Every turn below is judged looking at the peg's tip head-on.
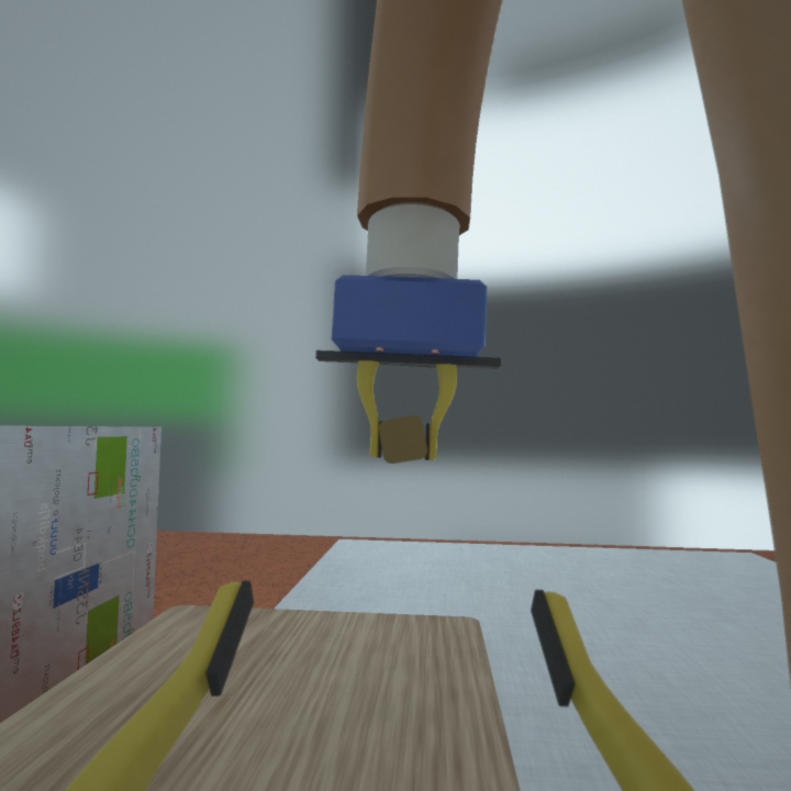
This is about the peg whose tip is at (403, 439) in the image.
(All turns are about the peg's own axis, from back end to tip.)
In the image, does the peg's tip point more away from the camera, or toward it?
Toward
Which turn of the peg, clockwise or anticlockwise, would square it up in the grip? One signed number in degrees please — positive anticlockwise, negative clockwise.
-12
